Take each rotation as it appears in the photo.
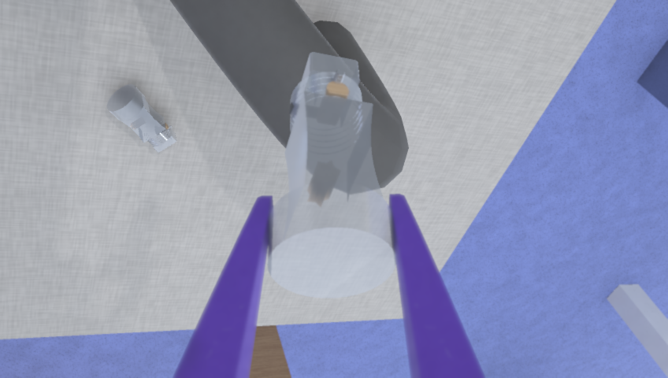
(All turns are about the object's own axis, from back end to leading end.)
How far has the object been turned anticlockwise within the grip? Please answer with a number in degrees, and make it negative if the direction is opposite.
-16.3
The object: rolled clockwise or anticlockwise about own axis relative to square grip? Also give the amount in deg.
16.3° clockwise
